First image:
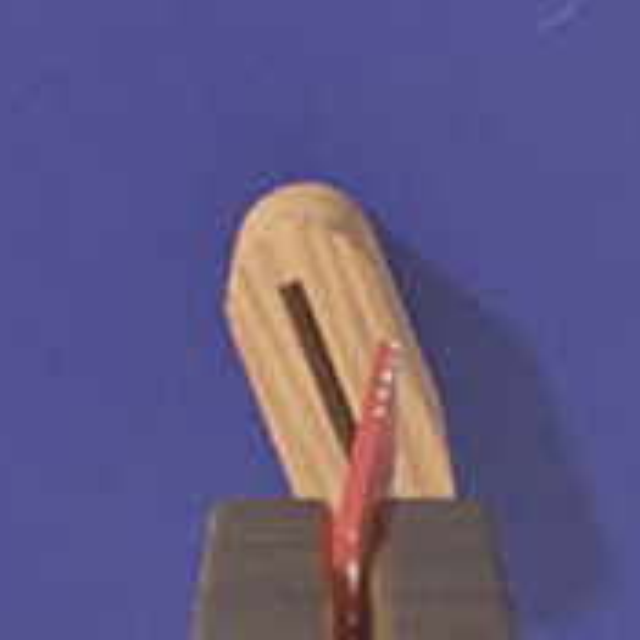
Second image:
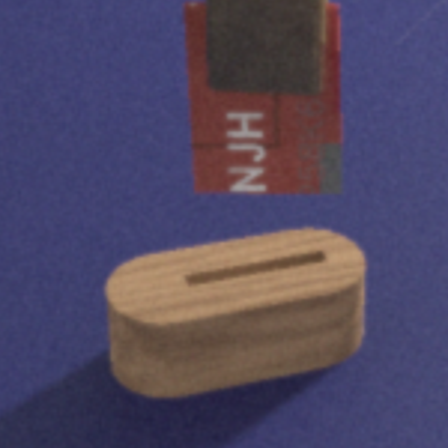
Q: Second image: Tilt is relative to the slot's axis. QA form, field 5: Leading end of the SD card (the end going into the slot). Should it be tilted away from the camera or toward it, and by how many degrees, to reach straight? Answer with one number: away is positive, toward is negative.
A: 9.2°
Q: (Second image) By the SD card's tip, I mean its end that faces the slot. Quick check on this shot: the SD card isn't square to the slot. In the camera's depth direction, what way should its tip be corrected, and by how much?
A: Away from the camera, 9.2°
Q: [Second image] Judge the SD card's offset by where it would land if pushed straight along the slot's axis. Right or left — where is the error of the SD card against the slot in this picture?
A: Right
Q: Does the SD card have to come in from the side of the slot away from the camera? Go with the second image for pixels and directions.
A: No
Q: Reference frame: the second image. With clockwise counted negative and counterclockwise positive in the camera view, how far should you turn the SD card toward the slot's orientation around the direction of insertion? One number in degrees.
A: +21.2°
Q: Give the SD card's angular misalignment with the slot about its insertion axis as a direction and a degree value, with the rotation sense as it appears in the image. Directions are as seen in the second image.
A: clockwise 21.2 deg
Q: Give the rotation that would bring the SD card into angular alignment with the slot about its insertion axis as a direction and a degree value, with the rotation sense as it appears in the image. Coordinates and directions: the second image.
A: anticlockwise 21.2 deg
